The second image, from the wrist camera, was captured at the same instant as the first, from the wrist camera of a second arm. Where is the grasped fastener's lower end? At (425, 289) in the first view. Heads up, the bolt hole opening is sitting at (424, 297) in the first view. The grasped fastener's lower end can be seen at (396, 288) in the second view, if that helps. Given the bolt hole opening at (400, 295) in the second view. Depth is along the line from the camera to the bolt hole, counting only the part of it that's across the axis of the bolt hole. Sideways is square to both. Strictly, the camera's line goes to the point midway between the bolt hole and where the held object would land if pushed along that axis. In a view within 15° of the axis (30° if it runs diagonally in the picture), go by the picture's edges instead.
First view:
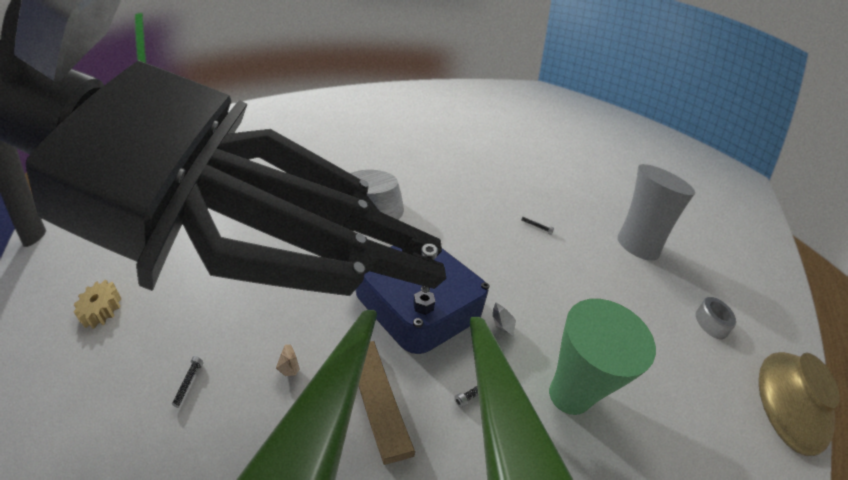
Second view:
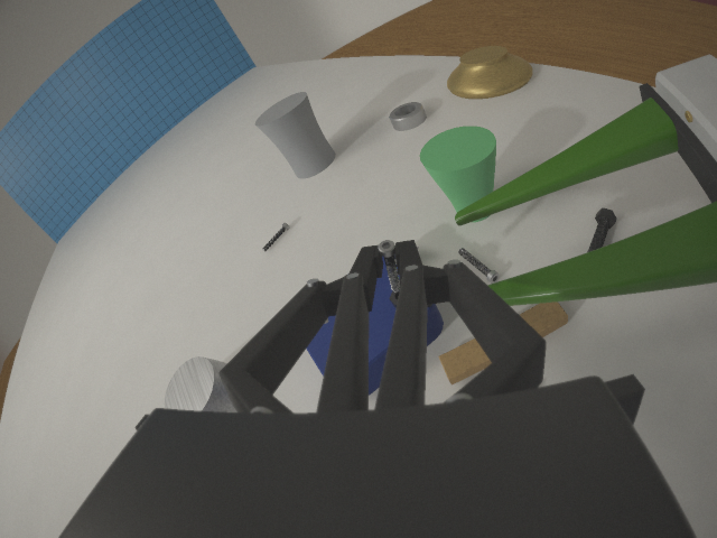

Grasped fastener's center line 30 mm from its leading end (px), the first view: (429, 254)
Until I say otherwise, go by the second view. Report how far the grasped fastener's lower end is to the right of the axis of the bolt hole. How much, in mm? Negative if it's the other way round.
0
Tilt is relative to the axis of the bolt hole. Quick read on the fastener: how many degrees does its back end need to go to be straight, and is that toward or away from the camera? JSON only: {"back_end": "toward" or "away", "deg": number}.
{"back_end": "away", "deg": 8}
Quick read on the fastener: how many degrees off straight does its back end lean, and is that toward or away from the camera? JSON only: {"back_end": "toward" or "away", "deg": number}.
{"back_end": "toward", "deg": 8}
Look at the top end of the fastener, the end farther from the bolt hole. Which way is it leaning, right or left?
Right
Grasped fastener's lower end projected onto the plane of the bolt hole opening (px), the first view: (424, 298)
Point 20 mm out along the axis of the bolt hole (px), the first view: (428, 270)
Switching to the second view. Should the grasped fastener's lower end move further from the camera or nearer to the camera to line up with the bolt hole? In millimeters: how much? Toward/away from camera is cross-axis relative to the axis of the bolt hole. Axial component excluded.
0 mm
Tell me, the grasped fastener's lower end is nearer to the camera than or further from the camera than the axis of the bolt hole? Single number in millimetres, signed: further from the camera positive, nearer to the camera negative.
0
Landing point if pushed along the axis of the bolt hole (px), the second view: (400, 295)
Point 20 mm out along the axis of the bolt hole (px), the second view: (386, 272)
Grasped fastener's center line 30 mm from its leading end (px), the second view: (387, 251)
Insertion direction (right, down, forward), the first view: [-0.09, 0.82, 0.57]
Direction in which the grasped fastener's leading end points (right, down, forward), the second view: [0.20, 0.63, 0.75]
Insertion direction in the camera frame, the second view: [0.41, 0.62, 0.67]
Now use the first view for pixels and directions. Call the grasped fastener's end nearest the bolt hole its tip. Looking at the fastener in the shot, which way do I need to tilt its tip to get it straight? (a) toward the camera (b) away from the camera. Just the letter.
a
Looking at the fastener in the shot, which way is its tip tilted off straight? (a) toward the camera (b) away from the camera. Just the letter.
b
